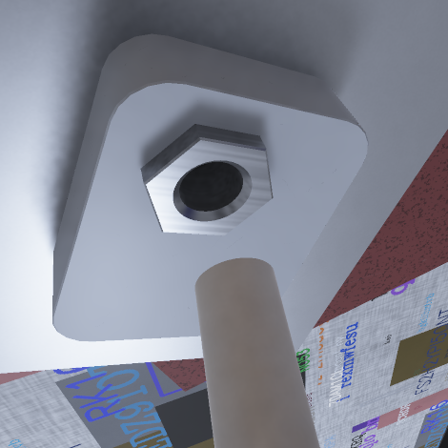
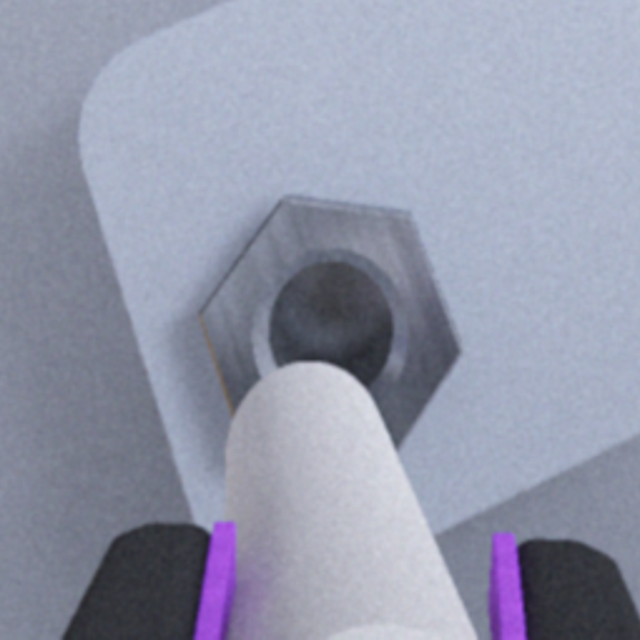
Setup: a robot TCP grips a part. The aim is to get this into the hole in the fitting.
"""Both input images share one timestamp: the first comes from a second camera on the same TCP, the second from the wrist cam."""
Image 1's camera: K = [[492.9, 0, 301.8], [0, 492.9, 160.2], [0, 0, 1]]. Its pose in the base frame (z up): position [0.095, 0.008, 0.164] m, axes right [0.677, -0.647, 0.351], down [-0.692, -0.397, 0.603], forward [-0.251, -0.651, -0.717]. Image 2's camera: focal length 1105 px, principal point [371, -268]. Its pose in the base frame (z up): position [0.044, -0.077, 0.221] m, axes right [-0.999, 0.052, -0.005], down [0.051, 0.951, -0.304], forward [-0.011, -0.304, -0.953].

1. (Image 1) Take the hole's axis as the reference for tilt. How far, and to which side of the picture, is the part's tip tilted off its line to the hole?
6.1° to the right
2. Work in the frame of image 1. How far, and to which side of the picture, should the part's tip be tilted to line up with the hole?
6.1° to the left
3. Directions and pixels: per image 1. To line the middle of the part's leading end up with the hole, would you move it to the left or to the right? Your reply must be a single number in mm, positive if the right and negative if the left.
1
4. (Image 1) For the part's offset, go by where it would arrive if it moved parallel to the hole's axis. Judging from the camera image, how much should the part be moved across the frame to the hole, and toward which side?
1 mm toward the right
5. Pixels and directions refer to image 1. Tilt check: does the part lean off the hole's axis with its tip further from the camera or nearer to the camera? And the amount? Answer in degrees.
3.8 deg nearer
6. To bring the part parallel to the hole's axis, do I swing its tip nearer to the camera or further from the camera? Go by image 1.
further
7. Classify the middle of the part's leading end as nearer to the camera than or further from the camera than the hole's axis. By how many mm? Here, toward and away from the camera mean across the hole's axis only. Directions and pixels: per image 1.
4 mm nearer
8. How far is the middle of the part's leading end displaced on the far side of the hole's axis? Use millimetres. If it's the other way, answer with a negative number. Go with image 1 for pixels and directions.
-4
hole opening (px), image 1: [213, 192]
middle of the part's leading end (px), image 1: [235, 282]
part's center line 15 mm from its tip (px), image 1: [251, 367]
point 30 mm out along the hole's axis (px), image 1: [252, 305]
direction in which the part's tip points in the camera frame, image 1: [-0.26, -0.68, 0.69]
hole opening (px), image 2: [330, 333]
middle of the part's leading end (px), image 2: [305, 451]
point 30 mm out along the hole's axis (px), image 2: [315, 408]
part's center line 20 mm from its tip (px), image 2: [324, 544]
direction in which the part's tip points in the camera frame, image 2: [-0.12, 0.30, 0.95]
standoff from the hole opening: 27 mm
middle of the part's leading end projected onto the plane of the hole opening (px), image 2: [321, 373]
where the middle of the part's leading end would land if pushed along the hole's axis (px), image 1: [202, 181]
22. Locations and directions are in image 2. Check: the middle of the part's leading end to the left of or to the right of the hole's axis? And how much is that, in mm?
1 mm left
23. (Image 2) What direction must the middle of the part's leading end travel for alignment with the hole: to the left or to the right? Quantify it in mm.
1 mm right
